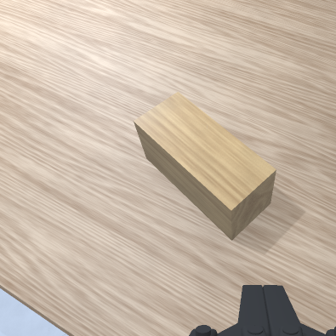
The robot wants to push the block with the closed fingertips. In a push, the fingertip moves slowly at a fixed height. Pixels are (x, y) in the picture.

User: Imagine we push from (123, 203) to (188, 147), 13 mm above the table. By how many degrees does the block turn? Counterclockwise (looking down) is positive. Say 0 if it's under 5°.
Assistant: -31
